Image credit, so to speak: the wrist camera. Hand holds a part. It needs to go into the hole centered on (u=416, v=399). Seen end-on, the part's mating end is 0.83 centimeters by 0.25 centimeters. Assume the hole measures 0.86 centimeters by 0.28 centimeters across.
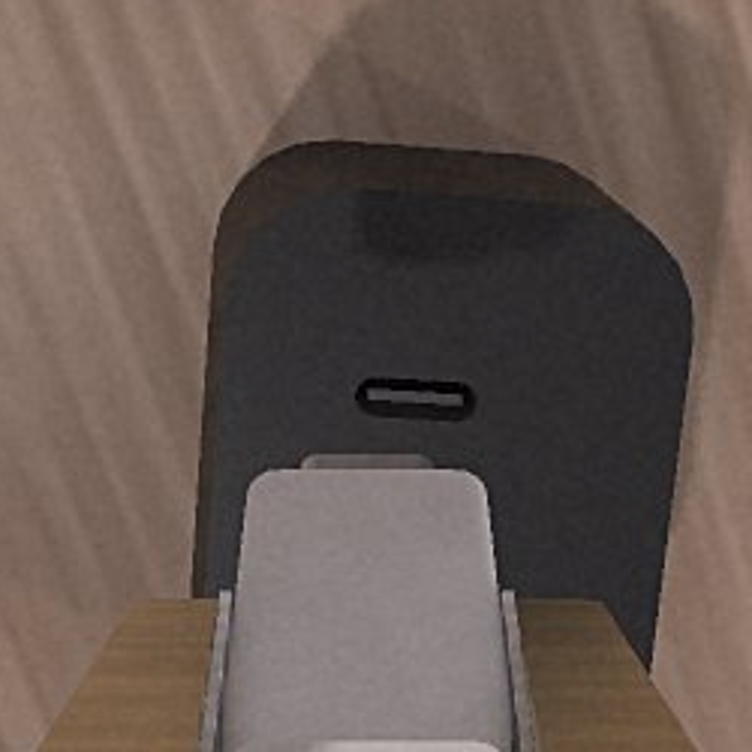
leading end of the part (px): [366, 472]
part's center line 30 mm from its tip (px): [366, 680]
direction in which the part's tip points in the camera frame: [0.00, -0.43, 0.90]
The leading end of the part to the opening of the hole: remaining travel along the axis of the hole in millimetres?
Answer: Hard to tell from nearly end-on: about 8 to 27 mm. A look from the side would help.
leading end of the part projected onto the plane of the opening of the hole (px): [338, 390]
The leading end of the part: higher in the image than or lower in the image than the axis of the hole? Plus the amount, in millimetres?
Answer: higher, 1 mm
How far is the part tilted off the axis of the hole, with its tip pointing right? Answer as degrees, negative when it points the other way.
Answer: +4.9
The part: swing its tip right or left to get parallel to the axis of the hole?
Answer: left
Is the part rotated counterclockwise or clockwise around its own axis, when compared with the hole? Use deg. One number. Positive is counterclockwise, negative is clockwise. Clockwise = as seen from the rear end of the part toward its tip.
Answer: +5.2
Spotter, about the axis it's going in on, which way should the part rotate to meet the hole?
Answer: Clockwise
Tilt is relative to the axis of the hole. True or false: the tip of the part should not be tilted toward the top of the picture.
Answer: True
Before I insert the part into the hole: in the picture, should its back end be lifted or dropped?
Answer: Lifted
